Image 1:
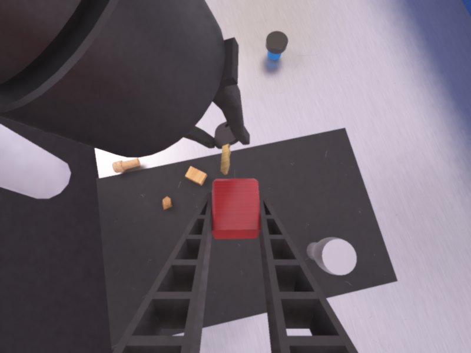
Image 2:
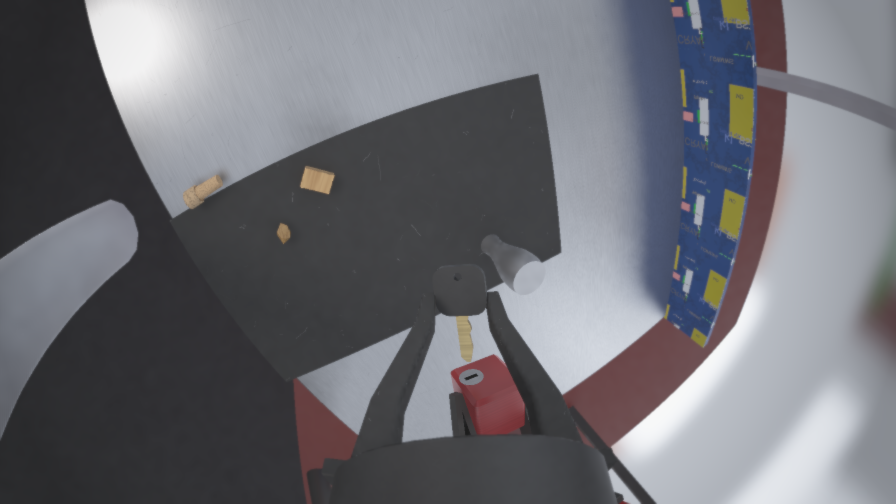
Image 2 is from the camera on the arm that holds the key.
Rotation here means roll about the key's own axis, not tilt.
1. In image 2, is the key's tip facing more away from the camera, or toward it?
away
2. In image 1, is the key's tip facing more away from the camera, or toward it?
toward
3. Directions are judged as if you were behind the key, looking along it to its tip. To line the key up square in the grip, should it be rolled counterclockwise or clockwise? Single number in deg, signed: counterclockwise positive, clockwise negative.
13
